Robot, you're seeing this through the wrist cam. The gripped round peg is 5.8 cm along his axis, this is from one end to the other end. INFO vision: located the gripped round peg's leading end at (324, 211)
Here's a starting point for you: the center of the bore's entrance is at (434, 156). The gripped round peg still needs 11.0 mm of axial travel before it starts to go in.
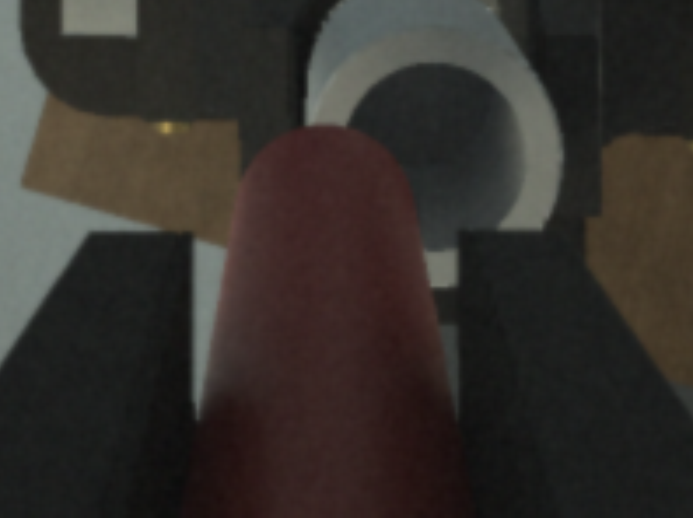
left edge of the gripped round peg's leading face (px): (246, 222)
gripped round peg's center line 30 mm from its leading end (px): (326, 436)
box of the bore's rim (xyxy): [342, 63, 526, 250]
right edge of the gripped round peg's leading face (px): (402, 200)
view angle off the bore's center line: 19°
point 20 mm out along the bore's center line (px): (460, 253)
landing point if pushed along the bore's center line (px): (324, 162)
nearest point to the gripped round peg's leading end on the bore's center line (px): (447, 204)
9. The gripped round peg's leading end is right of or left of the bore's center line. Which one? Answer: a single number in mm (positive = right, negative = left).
-9.4
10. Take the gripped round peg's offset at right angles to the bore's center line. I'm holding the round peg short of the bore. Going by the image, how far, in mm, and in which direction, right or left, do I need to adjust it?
9.4 mm, right
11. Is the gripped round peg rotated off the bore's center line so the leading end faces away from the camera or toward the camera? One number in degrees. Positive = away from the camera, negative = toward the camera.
-1
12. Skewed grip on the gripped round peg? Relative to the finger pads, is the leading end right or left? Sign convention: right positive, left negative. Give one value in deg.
0
